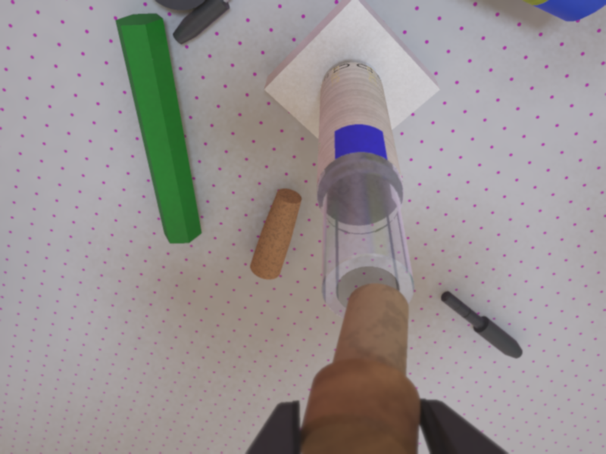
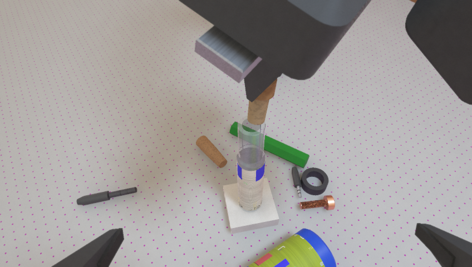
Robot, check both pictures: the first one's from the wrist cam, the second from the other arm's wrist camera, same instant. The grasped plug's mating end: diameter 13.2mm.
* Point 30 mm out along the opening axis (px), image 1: (376, 403)
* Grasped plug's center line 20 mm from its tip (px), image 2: (259, 95)
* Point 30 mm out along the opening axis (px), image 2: (252, 94)
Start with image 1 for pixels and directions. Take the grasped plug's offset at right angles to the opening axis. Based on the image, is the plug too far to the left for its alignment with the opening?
No
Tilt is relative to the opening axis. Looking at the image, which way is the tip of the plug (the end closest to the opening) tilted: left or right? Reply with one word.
right
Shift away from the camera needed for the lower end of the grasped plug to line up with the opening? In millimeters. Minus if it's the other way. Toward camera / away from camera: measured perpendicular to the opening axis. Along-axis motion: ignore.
4.2
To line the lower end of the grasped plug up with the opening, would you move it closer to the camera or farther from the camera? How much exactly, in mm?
Farther, 4.2 mm
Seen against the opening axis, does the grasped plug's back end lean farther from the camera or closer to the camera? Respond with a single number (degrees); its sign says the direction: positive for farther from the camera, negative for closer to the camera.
-2
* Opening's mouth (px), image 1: (367, 291)
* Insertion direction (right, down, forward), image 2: [0.02, 0.64, 0.77]
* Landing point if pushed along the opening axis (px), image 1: (374, 275)
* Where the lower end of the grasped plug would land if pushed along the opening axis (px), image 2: (255, 128)
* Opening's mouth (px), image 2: (251, 124)
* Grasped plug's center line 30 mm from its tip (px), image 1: (359, 433)
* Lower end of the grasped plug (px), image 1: (378, 306)
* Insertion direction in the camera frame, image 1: [0.05, -0.58, 0.82]
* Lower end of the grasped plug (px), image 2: (256, 119)
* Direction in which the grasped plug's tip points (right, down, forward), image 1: [0.21, -0.56, 0.80]
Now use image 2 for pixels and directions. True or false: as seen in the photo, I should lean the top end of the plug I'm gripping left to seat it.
True
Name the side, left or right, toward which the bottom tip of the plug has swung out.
left
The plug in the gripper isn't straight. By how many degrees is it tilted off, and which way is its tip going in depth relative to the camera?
8°, tip toward the camera
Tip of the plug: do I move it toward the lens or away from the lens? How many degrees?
Away from the lens, 8°
